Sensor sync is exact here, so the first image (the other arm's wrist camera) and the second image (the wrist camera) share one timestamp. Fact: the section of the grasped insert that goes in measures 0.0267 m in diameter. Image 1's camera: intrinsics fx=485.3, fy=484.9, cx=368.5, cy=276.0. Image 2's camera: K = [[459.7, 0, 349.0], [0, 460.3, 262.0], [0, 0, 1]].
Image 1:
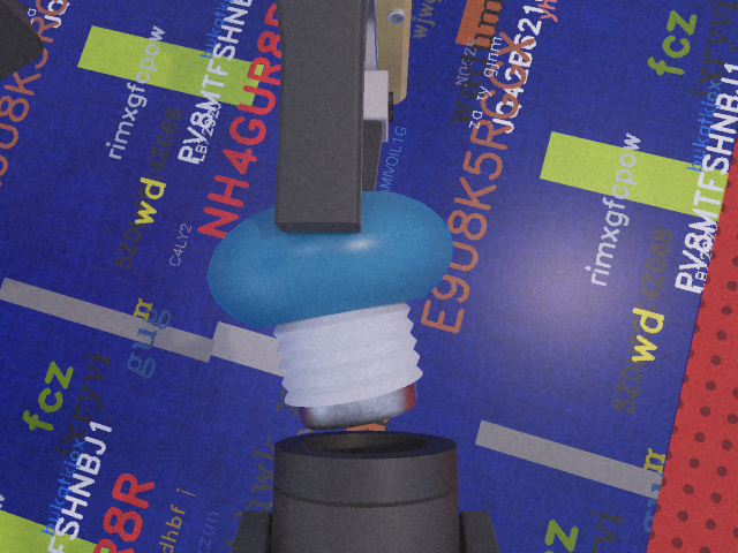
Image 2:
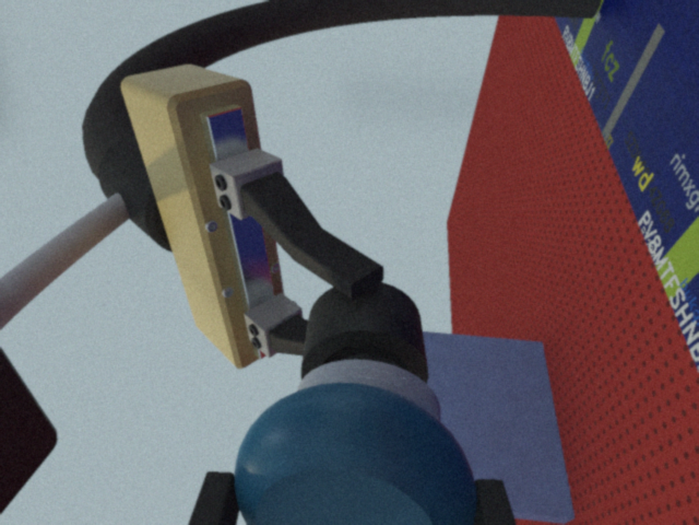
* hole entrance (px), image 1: x=365, y=442
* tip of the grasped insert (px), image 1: x=359, y=412
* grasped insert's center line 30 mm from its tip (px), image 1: x=335, y=279
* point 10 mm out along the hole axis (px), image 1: x=365, y=394
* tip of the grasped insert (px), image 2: x=369, y=390
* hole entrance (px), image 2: x=364, y=377
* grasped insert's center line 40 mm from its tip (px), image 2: x=347, y=515
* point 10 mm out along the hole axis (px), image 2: x=364, y=404
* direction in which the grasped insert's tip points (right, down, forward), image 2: [0.16, -0.41, 0.90]
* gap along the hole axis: 6.2 mm
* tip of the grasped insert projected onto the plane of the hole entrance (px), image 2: x=369, y=374
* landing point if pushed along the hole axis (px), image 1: x=359, y=441
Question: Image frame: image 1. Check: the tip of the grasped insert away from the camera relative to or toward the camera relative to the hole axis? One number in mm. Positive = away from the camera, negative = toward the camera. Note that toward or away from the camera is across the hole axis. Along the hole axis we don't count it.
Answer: 1.7
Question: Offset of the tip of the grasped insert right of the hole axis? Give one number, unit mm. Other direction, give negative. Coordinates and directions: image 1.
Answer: -1.4
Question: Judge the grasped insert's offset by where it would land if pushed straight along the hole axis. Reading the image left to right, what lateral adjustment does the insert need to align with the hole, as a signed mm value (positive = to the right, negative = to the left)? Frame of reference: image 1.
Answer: +1.4 mm
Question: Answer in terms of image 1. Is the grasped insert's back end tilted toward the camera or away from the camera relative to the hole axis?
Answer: toward
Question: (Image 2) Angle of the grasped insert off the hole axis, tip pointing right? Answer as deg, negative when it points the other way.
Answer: 7.1
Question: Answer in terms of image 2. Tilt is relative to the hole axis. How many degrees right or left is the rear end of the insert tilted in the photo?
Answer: 7.1° left.
